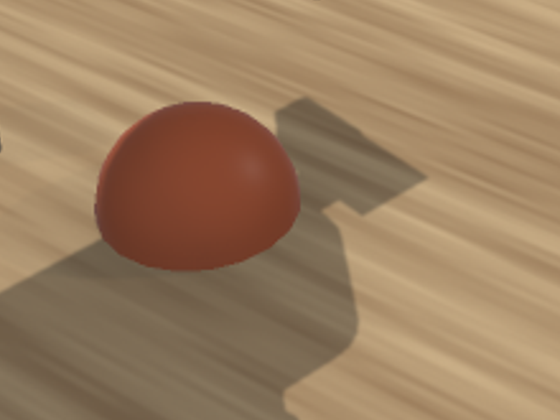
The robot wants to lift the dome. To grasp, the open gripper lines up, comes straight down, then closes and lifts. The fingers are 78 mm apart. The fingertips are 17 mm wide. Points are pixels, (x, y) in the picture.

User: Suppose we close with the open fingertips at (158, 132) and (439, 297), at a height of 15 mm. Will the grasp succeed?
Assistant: No.
